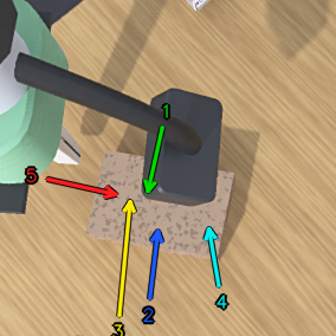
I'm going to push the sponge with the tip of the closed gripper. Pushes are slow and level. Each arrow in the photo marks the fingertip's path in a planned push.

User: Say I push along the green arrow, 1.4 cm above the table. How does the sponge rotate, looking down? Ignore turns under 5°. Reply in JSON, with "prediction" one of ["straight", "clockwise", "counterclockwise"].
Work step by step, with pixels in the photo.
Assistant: The push goes from [162, 127] to [148, 191].
In the photo, it goes mostly down.
The center of mass is at [162, 206].
The push's line passes left of the center of mass.
Pushing down, left of the center of mass, turns it counterclockwise.
Answer: {"prediction": "counterclockwise"}
